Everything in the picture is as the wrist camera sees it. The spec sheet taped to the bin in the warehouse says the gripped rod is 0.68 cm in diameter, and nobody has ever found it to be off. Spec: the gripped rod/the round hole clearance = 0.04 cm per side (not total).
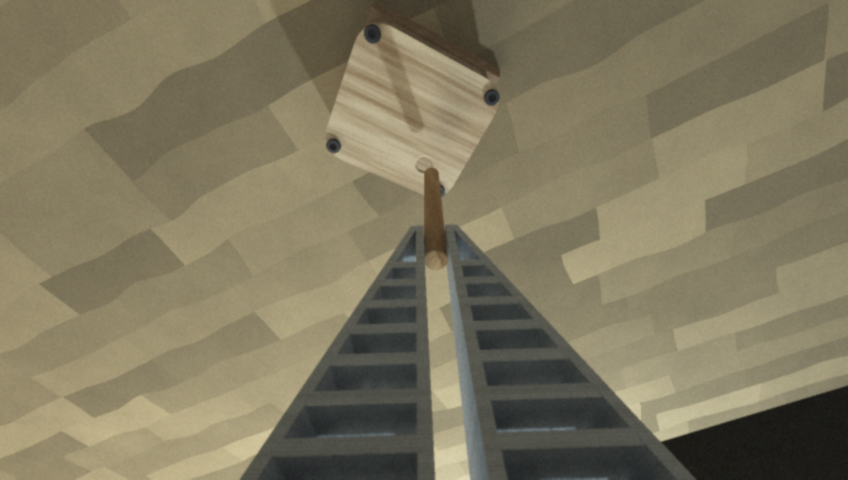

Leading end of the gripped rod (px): (431, 174)
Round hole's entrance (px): (424, 164)
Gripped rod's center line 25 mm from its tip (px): (432, 197)
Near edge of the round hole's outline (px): (423, 157)
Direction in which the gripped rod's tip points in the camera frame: [0.01, -0.51, 0.86]
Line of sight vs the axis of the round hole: 22°
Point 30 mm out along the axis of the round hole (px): (425, 192)
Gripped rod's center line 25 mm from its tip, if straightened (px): (433, 200)
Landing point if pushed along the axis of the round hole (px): (430, 164)
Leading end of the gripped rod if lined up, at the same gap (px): (424, 174)
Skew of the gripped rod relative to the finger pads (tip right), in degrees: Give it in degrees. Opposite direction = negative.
1
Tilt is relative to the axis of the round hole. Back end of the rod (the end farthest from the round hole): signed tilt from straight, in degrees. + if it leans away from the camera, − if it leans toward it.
-2°
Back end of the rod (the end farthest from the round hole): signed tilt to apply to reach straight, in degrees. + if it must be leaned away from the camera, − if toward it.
2°
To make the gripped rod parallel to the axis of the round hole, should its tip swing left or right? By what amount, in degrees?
Left, 1°
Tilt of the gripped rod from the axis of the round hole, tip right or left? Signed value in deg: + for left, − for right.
-1
